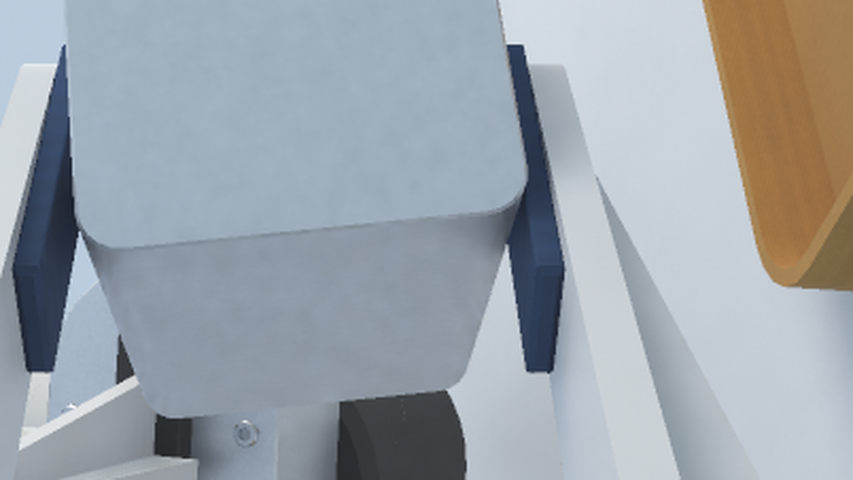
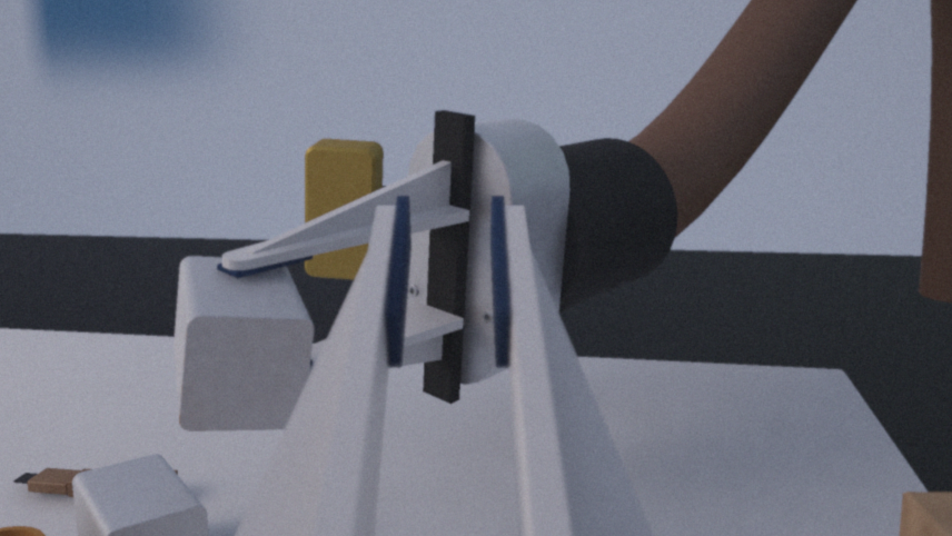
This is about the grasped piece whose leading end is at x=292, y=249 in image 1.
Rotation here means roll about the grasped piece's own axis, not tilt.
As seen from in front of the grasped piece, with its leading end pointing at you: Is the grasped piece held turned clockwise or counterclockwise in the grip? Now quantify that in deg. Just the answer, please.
Clockwise, 6°
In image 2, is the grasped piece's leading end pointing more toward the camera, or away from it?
Toward
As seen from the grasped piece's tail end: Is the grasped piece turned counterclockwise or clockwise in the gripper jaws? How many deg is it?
Counterclockwise, 6°
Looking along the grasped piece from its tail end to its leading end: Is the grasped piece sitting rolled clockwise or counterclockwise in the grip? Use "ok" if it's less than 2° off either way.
Counterclockwise
